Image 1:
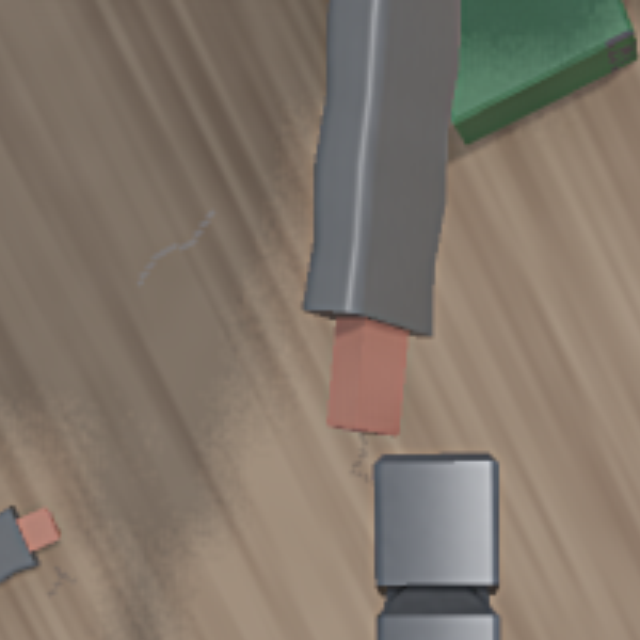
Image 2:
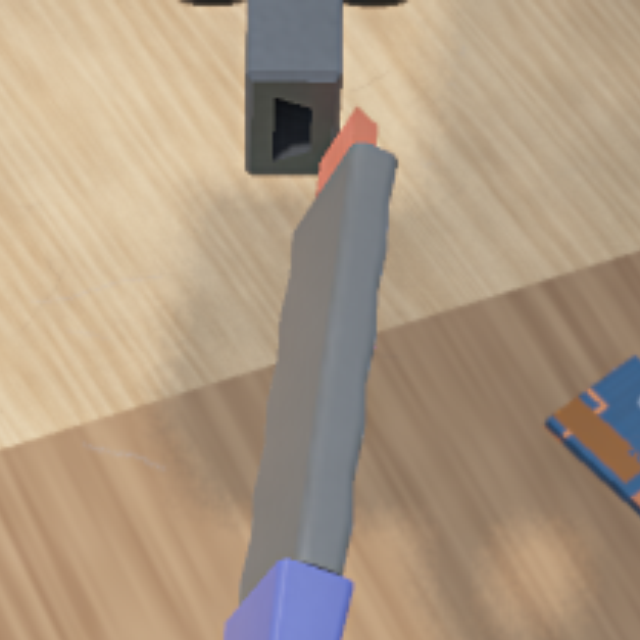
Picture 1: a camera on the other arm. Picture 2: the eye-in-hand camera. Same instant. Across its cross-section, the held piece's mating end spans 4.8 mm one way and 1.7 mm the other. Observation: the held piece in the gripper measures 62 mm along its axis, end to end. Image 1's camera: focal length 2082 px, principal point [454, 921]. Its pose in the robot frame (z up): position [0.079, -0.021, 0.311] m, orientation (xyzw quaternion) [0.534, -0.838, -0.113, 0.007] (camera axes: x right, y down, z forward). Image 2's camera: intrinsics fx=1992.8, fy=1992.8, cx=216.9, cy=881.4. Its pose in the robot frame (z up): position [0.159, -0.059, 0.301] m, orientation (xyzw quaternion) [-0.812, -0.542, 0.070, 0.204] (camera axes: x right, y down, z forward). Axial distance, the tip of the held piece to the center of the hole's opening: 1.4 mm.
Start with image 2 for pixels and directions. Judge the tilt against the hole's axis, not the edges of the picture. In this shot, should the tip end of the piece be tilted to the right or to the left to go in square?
It should be tilted to the left.
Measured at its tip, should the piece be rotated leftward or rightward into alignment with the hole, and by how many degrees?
Leftward, 6°
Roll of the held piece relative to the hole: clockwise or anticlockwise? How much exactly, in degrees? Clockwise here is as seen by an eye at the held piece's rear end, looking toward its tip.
22° clockwise
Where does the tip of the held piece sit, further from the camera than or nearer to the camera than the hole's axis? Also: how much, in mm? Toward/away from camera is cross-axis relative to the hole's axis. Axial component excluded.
1.0 mm nearer
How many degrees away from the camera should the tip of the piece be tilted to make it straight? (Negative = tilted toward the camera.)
-6°
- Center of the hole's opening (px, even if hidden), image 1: [436, 464]
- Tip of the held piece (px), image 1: [359, 431]
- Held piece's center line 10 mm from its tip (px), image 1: [381, 199]
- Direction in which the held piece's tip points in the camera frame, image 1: [-0.10, 0.98, 0.19]
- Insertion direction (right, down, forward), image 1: [0.01, 1.00, 0.09]
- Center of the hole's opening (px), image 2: [292, 130]
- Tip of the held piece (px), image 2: [352, 137]
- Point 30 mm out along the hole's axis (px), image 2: [289, 599]
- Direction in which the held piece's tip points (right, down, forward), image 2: [0.13, -0.91, 0.40]
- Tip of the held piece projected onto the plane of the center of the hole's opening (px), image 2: [352, 117]
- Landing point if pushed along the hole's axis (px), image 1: [360, 462]
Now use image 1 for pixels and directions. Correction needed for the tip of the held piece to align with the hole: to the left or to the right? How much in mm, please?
3.4 mm right
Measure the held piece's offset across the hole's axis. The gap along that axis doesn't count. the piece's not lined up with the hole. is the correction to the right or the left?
to the right
